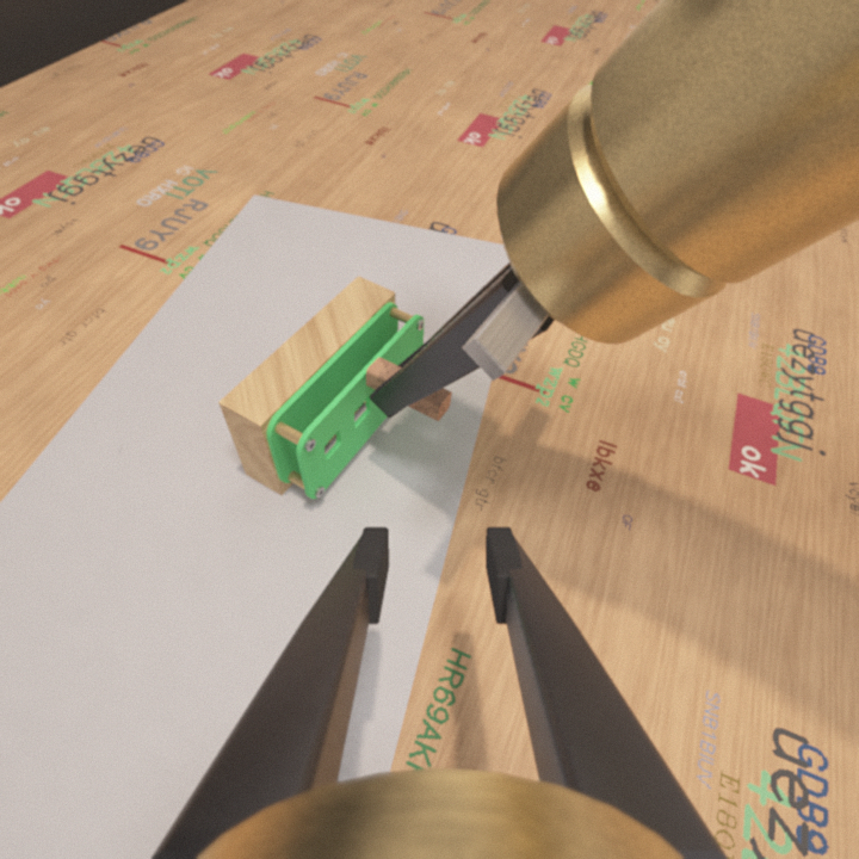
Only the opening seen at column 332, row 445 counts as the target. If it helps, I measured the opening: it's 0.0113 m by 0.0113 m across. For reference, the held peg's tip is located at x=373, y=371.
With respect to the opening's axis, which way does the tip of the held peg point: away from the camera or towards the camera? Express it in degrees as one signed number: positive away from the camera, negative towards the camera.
0
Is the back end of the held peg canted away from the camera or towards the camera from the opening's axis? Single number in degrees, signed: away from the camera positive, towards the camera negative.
0
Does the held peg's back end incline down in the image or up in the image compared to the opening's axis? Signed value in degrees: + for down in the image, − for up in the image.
0
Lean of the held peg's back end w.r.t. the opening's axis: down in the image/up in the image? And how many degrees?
0 degrees
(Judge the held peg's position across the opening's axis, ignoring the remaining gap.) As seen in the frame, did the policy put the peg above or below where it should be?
Above
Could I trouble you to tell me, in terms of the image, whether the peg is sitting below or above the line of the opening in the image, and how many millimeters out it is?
Above, 37.5 mm
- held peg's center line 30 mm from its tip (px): x=430, y=399
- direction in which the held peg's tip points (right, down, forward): [-0.86, -0.44, 0.27]
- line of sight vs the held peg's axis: 66 degrees
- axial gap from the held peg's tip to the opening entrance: 1.2 mm
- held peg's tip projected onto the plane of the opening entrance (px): x=371, y=370
